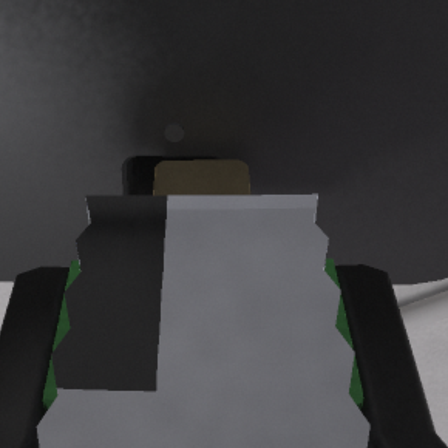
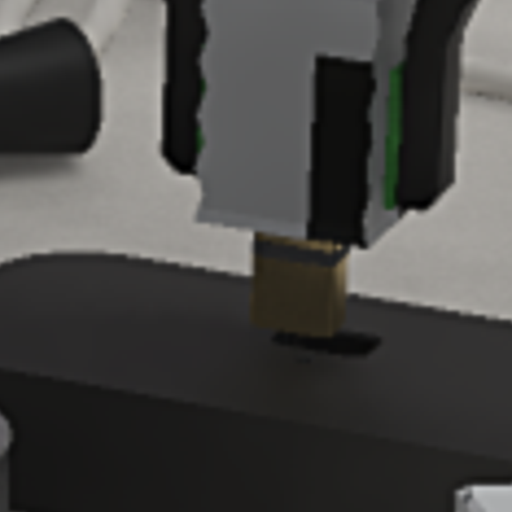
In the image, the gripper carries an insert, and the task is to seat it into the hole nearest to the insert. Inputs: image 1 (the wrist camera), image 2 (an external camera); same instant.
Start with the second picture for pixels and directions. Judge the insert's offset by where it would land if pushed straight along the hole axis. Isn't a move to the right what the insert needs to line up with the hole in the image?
Yes

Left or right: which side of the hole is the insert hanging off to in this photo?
left
